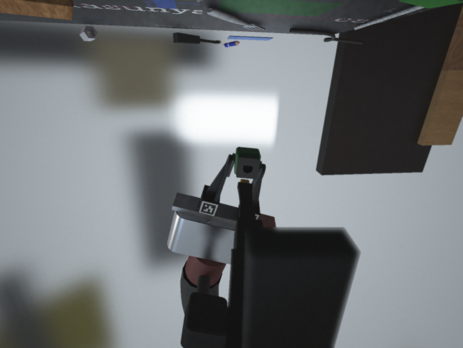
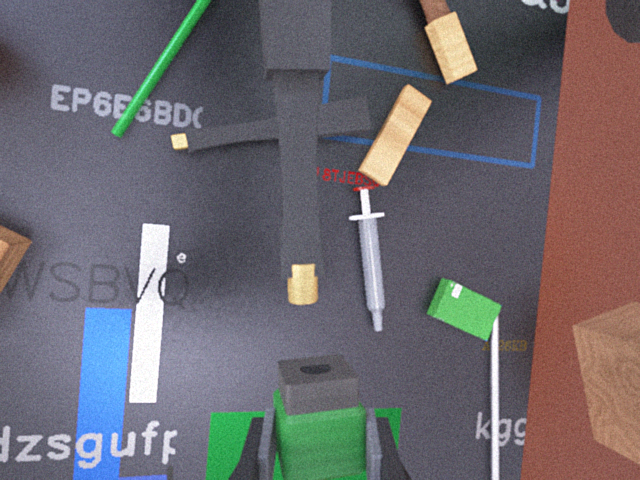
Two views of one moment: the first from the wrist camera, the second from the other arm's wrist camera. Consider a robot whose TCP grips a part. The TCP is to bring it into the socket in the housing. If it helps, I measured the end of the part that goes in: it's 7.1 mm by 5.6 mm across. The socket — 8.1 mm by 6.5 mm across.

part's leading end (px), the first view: (244, 181)
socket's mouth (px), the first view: (247, 168)
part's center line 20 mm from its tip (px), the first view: (245, 195)
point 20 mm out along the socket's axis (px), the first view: (249, 179)
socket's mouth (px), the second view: (315, 368)
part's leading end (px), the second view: (303, 300)
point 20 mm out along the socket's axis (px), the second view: (312, 290)
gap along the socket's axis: 18.2 mm
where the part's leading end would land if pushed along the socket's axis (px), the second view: (306, 374)
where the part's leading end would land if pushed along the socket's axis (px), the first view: (243, 171)
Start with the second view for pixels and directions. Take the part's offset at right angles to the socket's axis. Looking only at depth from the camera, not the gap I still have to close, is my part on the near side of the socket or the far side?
It's on the near side.
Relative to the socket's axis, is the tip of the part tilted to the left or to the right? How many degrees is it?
1° left
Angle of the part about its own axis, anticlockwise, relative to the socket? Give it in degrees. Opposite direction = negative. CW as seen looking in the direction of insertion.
-2
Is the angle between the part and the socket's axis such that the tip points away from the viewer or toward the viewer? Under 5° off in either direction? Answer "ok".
ok
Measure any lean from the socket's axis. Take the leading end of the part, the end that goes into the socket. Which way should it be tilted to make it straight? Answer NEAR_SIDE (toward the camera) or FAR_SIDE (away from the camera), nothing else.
NEAR_SIDE
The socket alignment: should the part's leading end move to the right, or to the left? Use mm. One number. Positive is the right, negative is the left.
2.4
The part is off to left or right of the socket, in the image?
Left
